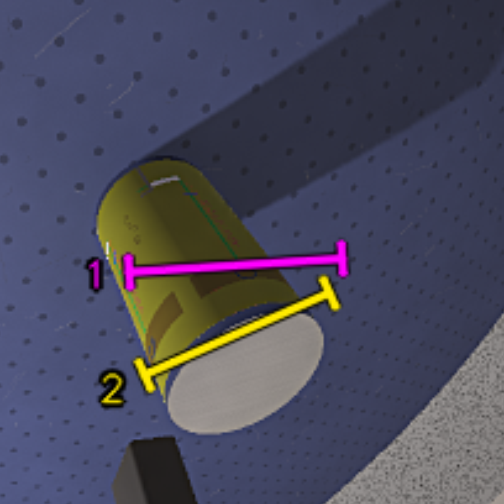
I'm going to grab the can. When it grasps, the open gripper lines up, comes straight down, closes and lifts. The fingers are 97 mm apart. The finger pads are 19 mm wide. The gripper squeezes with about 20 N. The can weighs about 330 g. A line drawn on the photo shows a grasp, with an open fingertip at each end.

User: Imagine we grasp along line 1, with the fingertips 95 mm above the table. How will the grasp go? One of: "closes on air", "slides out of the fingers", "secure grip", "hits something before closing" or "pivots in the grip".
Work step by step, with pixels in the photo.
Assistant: Open fingertips: (129, 272) and (342, 258)
Way in: clear.
The fingers overlap it by 27 mm from their tips.
They meet a corner or a slope.
That's too steep for friction to hold.
Answer: slides out of the fingers
